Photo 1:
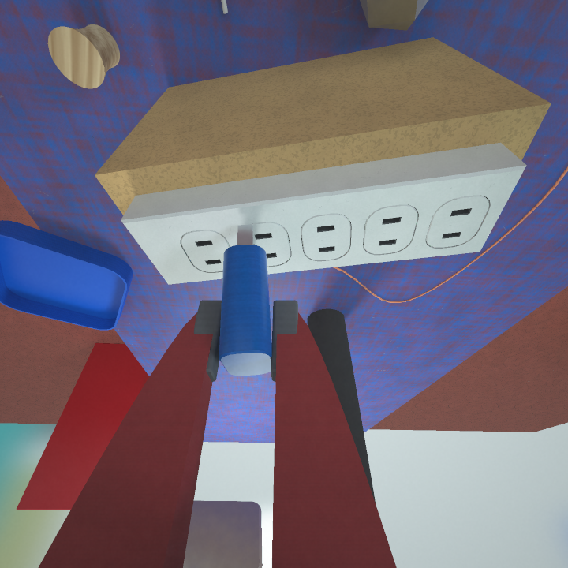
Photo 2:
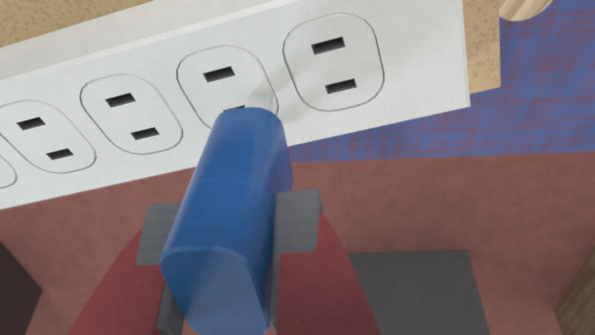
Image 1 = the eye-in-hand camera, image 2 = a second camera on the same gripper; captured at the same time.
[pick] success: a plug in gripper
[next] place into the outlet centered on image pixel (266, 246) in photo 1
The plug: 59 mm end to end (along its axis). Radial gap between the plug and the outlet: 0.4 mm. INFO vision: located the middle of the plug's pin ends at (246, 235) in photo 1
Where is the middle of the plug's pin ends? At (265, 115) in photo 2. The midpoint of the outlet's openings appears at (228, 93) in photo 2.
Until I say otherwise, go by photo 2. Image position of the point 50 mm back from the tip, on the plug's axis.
(226, 261)
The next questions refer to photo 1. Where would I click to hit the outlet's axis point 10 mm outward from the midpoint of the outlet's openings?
(265, 261)
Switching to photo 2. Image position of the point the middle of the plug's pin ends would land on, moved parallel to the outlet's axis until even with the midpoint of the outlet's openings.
(266, 112)
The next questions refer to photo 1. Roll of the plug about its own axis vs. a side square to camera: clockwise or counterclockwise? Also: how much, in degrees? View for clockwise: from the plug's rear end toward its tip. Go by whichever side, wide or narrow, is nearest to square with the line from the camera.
Counterclockwise, 6 degrees
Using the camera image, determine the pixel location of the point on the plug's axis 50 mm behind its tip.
(247, 341)
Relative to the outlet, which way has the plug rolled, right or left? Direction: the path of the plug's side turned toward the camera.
Right
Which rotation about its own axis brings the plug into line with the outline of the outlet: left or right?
Left
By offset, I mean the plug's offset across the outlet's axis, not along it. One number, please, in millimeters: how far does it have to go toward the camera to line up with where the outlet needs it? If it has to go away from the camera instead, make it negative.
-6.7 mm
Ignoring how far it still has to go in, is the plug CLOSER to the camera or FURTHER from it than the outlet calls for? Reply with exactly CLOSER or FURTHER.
CLOSER
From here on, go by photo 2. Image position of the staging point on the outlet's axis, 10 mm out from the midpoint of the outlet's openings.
(224, 118)
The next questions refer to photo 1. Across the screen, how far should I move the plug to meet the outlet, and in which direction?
9.3 mm to the right
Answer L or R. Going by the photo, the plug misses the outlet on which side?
L
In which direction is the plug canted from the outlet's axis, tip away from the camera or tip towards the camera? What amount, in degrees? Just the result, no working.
Towards, 7 degrees
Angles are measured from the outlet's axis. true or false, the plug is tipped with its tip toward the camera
true
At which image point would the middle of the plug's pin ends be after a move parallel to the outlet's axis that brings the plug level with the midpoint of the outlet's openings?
(247, 233)
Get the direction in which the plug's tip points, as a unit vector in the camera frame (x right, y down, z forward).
[-0.08, -0.85, 0.53]
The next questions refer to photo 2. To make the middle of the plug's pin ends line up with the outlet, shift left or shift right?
Left
